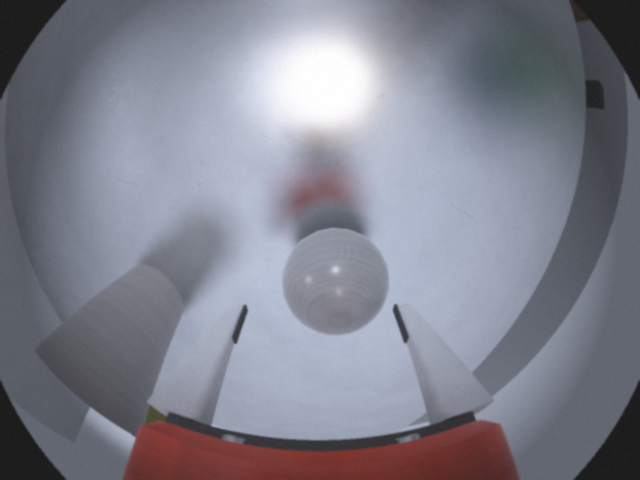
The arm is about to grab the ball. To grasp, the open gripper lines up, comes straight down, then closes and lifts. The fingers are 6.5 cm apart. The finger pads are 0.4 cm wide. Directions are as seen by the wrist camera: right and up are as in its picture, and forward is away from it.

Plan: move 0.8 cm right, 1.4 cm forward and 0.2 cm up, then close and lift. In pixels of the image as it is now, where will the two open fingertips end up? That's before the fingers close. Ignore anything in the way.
(271, 296) and (399, 294)

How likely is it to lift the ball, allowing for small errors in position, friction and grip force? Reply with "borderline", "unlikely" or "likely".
likely
